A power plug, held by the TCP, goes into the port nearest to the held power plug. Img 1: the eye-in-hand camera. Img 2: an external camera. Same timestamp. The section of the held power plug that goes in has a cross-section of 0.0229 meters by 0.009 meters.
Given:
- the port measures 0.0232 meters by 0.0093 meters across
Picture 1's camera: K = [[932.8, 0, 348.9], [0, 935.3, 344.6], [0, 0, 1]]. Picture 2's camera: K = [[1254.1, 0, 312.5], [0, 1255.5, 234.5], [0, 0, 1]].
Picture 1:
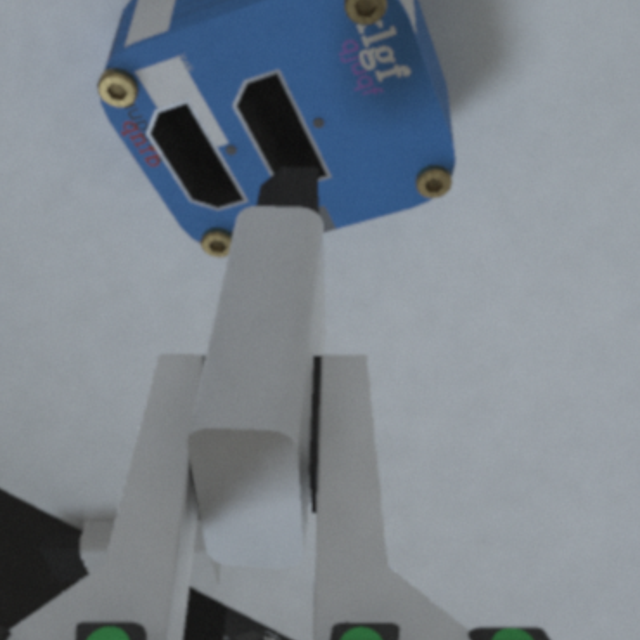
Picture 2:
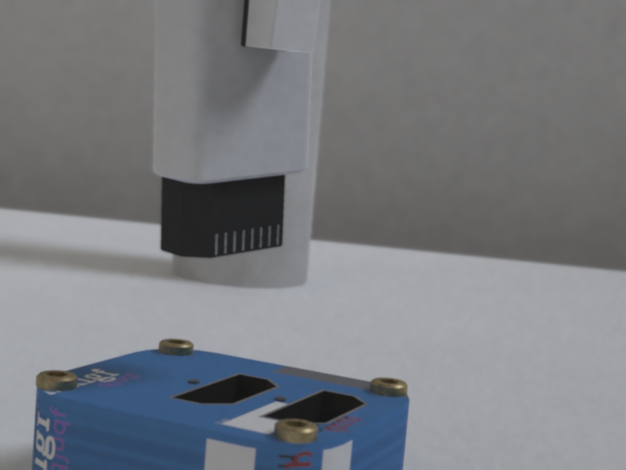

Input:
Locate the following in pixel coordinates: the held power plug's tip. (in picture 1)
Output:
(291, 227)
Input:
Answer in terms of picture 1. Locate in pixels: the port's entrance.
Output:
(279, 134)
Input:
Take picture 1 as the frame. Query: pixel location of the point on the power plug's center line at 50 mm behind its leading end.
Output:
(253, 473)
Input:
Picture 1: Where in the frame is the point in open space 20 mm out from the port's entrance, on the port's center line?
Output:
(273, 209)
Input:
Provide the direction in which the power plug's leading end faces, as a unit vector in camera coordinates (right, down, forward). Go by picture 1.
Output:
[0.05, -0.69, 0.72]
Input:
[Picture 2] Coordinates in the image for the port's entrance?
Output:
(231, 390)
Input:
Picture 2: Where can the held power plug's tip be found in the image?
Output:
(229, 247)
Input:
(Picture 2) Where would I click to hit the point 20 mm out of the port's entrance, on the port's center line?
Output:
(240, 275)
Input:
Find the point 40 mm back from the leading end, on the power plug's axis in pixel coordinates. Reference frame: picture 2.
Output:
(237, 10)
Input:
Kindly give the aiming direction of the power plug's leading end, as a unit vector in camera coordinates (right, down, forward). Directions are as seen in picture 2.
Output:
[-0.04, 0.98, 0.21]
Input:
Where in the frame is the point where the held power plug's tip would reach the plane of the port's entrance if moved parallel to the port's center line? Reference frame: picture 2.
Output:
(219, 386)
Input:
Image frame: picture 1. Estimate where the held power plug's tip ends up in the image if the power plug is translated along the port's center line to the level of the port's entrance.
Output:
(297, 134)
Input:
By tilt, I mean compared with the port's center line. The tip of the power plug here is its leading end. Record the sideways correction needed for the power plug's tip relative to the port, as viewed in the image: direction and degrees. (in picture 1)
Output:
Left, 3°
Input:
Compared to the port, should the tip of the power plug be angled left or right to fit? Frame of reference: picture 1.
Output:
Left.
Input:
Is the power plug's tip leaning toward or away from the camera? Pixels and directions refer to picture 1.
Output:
It's leaning away from the camera.
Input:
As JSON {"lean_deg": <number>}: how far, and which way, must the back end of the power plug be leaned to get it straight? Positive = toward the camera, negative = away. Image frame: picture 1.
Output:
{"lean_deg": -5}
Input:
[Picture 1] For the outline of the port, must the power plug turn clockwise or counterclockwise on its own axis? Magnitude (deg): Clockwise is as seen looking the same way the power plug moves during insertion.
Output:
Counterclockwise, 20°
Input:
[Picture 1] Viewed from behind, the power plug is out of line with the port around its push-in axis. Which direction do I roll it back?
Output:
Counterclockwise
